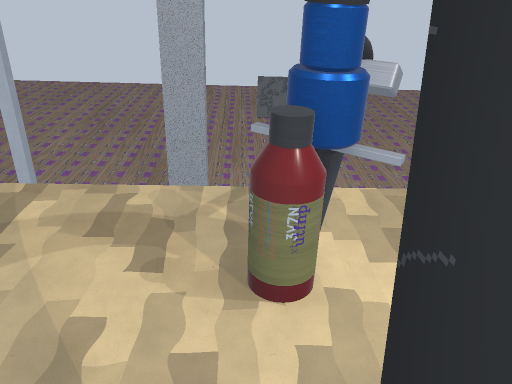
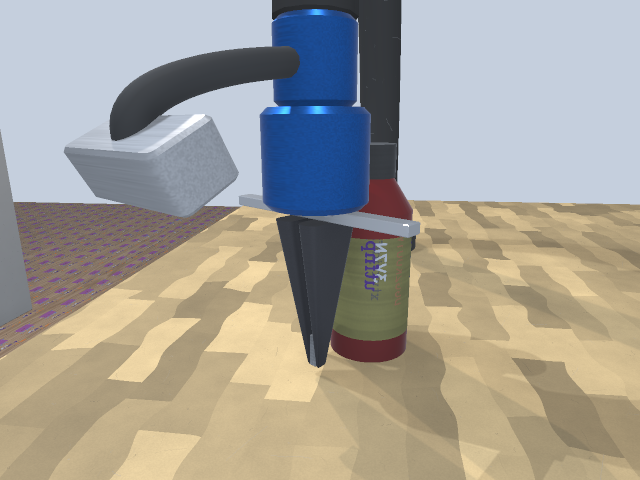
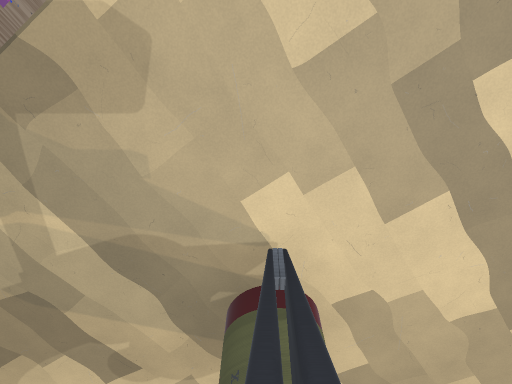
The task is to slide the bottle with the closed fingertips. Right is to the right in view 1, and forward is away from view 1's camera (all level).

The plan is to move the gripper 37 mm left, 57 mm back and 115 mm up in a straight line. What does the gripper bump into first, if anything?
The bottle
